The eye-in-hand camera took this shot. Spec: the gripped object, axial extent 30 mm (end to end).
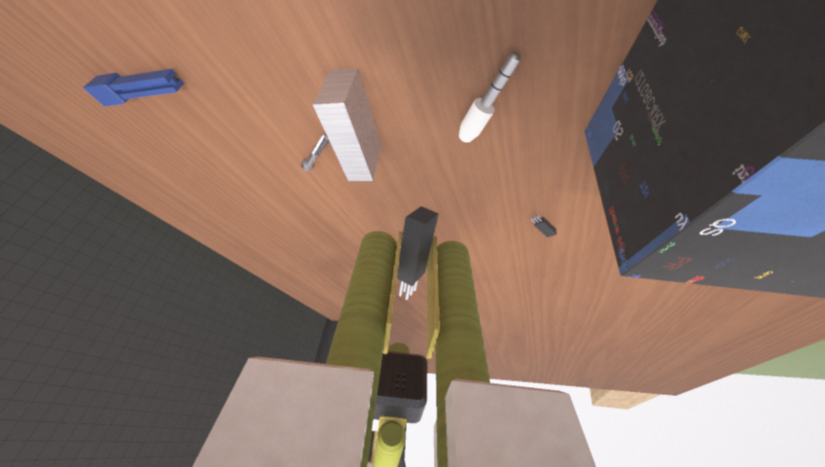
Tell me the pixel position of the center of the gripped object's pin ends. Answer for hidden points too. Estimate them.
(407, 292)

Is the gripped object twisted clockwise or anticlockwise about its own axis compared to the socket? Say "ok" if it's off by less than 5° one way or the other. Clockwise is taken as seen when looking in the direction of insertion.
Clockwise

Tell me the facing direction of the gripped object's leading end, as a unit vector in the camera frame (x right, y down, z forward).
[-0.15, 0.82, 0.55]

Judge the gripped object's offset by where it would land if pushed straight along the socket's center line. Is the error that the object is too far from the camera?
Yes

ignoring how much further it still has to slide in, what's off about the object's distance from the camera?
it's too far

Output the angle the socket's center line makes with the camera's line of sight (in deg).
28

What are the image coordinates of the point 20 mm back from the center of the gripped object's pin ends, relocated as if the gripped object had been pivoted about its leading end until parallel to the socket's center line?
(415, 246)

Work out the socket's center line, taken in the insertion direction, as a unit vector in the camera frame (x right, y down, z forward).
[-0.13, 0.80, 0.59]

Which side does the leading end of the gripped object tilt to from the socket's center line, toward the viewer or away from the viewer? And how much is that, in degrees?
3° toward

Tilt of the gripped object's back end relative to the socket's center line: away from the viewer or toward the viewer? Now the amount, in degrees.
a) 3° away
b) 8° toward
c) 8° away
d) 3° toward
a

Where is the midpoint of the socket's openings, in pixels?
(400, 381)

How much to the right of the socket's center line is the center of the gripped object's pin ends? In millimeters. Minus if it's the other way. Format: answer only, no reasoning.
-3.8

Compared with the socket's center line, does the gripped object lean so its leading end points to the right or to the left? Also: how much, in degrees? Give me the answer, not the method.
1° left

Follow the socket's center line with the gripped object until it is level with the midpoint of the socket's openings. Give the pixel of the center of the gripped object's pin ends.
(394, 365)

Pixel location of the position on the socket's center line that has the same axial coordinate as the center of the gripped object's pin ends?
(416, 309)

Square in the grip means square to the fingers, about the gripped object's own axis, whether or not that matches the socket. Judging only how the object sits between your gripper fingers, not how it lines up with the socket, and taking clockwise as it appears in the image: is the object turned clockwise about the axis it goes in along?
Yes

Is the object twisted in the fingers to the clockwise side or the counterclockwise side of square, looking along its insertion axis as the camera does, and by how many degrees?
the clockwise side, 29 degrees

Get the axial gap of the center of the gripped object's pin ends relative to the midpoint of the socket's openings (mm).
44.8

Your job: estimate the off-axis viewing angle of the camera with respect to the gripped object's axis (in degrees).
46
